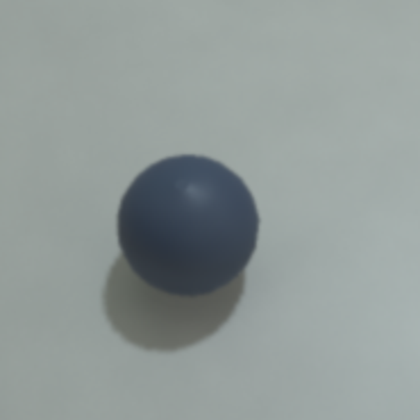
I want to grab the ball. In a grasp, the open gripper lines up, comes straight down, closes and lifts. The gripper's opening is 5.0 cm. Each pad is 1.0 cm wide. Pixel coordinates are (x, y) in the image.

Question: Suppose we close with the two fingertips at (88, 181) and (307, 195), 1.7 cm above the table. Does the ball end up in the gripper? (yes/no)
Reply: yes
